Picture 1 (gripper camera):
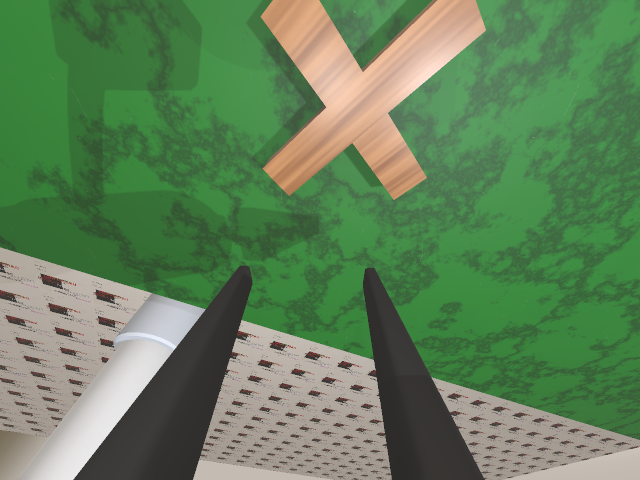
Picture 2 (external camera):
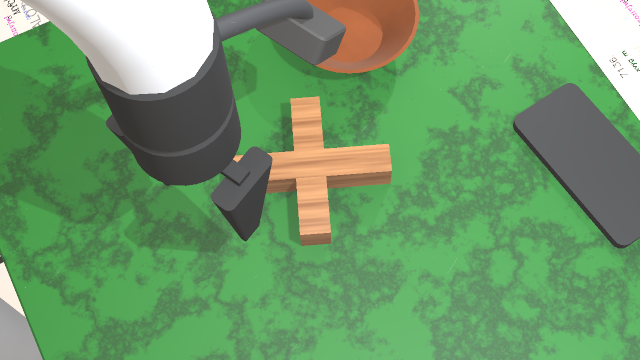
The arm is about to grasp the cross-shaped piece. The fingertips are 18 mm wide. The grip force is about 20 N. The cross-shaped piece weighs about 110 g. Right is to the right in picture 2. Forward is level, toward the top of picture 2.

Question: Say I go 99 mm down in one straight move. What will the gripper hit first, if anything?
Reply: The table
